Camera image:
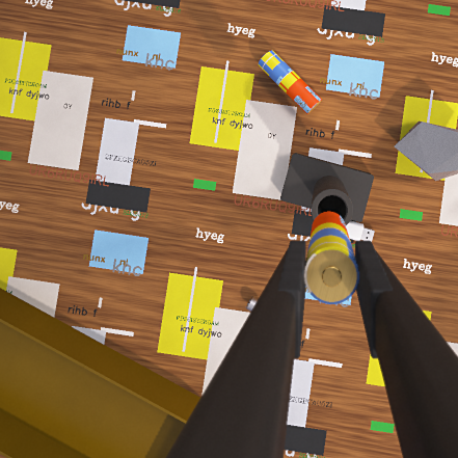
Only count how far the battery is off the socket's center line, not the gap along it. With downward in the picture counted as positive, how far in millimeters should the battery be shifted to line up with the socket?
-2.3 mm

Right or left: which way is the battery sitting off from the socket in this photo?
left

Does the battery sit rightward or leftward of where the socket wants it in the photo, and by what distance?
Leftward, 3.3 mm

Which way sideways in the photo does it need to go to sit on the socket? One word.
right

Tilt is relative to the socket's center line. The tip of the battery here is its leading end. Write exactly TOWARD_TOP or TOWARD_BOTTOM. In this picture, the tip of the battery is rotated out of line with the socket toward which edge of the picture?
TOWARD_BOTTOM

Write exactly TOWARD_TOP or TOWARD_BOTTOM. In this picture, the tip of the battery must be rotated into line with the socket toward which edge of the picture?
TOWARD_TOP

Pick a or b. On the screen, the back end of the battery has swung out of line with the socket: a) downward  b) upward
b
